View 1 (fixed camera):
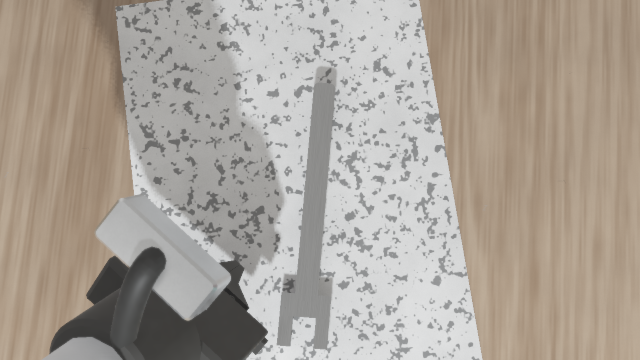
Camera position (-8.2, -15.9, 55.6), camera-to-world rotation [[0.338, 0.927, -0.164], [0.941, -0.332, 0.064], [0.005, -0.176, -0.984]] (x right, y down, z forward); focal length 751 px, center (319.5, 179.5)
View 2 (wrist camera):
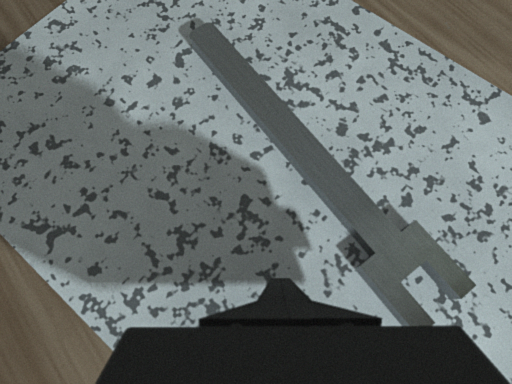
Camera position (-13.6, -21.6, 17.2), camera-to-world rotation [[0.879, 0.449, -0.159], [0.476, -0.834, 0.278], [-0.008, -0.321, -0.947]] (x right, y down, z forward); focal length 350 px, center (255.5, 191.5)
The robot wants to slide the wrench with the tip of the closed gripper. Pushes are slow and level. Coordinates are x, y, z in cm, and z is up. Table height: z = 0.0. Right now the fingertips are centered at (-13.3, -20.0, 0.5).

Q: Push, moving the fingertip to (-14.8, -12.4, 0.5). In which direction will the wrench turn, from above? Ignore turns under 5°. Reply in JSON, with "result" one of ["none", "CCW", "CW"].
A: {"result": "none"}
